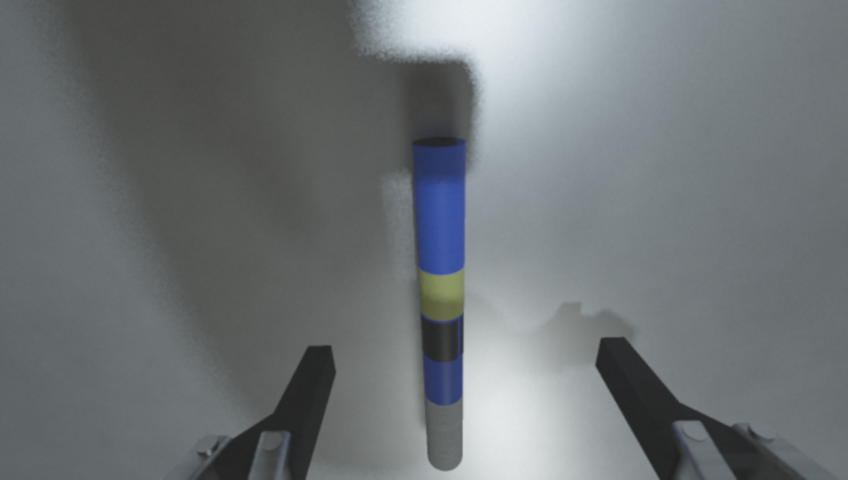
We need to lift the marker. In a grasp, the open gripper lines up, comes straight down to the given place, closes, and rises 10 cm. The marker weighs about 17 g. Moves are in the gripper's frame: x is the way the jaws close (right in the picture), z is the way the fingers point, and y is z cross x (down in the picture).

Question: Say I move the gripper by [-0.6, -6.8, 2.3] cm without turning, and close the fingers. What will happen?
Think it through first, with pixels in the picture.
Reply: Open fingertips: [298, 135] and [580, 124]
Their height above the table: 0.4 cm
Way in: clear.
The fingers overlap it by 1.2 cm from their tips.
Width at the pads: 1.5 cm
Once gripped, the pads press on it head-on.
Weight: about 17 g
Center of mass: [442, 331], 7.0 cm horizontally from the middle of where it's gripped
The pads can hold that.
Answer: It's held firmly, and lifts cleanly.

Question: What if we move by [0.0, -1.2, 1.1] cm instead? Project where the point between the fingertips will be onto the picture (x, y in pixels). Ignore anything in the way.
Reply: [462, 305]

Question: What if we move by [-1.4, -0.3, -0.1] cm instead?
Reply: [419, 352]
